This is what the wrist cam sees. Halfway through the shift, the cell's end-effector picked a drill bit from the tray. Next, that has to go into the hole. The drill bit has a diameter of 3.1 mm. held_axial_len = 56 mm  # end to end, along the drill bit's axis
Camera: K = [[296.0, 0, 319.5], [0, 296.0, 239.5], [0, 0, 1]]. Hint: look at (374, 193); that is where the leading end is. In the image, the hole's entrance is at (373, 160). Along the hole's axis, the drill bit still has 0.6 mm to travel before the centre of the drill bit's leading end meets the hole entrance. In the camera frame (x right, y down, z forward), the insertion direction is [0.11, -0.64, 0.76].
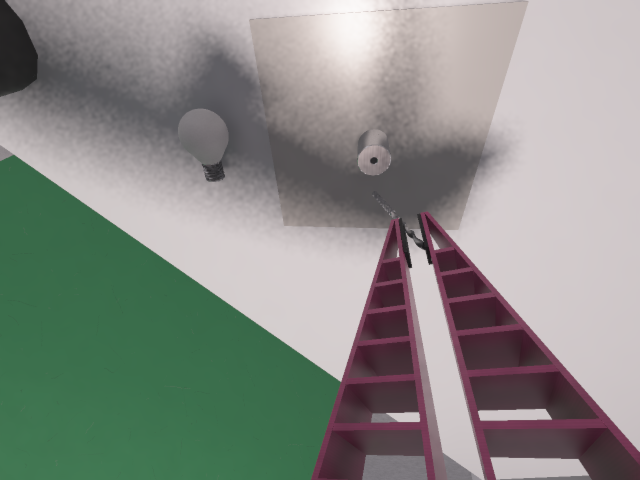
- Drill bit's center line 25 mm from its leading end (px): (392, 213)
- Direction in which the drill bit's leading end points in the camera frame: [-0.21, -0.52, 0.83]
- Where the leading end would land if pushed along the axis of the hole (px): (374, 192)
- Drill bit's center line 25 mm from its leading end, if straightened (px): (375, 219)
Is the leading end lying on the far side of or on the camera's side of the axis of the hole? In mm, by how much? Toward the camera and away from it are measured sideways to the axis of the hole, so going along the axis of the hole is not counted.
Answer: 19.3 mm to the far side
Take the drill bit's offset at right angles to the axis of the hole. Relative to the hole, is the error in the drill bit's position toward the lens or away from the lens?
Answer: Away from the lens
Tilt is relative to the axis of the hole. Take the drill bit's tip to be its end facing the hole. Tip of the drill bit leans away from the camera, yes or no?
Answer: Yes
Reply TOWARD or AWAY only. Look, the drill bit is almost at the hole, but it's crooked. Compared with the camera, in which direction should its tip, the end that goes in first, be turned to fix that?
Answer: TOWARD
